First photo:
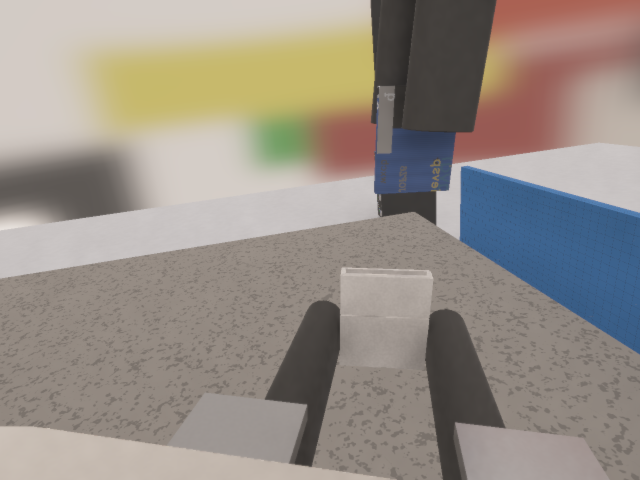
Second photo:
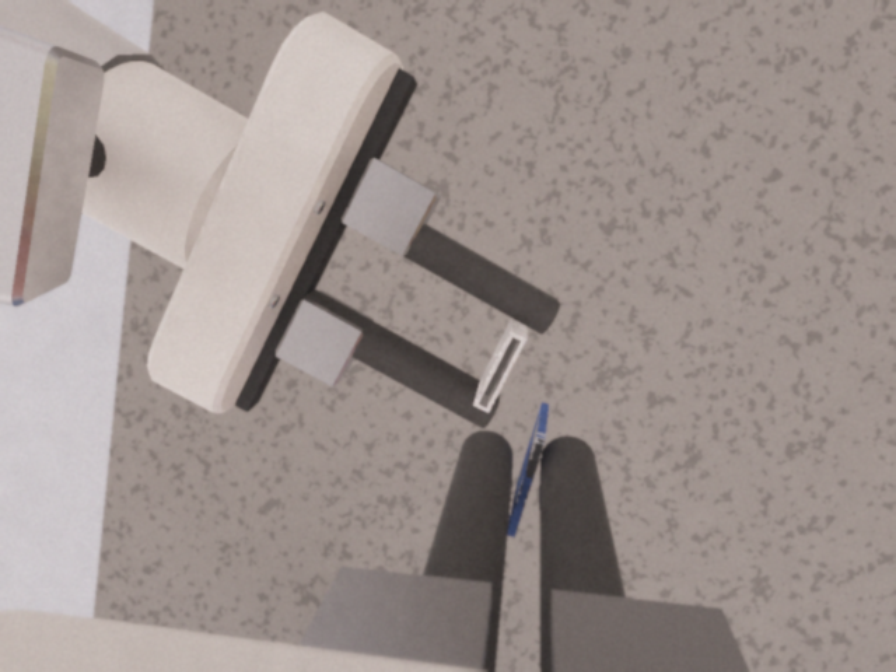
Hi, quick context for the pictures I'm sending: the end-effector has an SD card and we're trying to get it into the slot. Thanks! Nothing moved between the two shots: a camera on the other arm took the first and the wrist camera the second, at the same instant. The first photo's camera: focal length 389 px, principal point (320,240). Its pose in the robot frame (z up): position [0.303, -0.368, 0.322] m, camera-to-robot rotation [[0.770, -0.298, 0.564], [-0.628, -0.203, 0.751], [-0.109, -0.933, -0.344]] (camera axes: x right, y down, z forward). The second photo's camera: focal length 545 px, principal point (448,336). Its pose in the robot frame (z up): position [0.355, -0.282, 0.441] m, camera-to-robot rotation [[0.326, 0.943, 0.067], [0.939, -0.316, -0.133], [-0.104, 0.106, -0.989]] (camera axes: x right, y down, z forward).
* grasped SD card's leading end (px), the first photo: (411,191)
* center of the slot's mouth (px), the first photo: (386,272)
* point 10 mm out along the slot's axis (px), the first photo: (387,241)
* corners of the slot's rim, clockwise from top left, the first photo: (345,268), (426,271), (428,275), (344,272)
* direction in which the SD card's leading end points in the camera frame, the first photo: [0.02, 0.91, 0.42]
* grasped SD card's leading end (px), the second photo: (533,441)
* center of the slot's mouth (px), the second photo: (499,373)
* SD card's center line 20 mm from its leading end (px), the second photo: (528,469)
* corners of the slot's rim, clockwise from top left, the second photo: (512,336), (521,341), (486,408), (478,404)
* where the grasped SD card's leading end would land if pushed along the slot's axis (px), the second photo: (532,416)
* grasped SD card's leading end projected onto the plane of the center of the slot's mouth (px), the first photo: (406,253)
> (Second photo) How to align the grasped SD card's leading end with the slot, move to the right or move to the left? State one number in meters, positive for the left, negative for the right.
0.011
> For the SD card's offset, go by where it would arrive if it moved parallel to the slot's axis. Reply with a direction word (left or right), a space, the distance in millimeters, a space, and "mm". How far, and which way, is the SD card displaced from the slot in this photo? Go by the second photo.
right 11 mm
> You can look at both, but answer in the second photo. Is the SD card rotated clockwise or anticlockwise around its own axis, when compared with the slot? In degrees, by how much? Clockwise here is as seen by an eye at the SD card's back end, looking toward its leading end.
10° anticlockwise
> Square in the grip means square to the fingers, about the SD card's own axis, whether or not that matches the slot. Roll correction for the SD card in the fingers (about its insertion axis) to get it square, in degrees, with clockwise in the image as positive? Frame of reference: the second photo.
-14°
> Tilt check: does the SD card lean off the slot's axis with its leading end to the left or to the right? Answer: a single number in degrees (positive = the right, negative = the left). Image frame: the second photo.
4
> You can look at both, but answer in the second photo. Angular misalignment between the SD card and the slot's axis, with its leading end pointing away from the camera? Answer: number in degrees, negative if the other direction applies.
2
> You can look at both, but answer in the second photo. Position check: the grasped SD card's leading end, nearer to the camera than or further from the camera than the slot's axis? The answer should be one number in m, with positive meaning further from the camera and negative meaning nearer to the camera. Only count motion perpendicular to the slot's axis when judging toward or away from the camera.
0.013
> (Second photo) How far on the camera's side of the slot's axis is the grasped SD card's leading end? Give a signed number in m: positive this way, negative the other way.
-0.013
